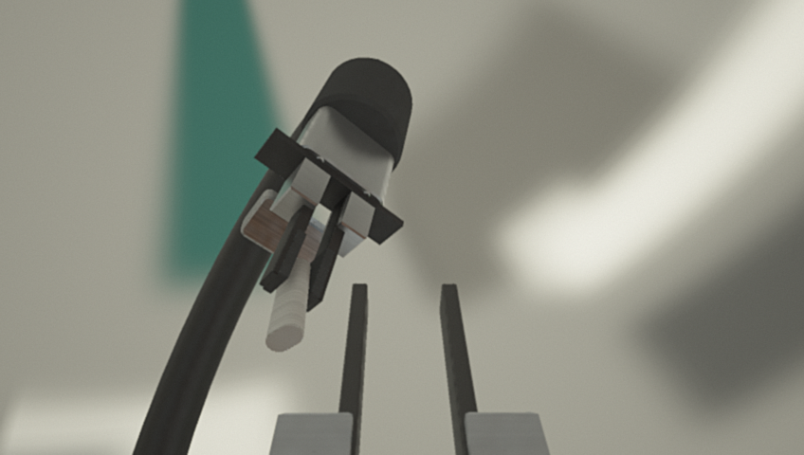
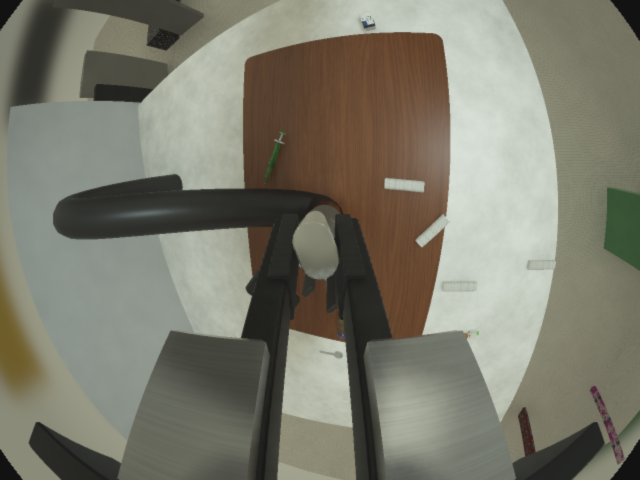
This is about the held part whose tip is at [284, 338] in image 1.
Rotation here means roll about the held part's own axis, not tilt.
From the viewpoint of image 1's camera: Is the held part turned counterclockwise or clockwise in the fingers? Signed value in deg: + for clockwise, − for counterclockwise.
20

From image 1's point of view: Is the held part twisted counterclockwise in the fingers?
no

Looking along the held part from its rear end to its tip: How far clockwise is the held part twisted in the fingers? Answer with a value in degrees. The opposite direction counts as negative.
-20
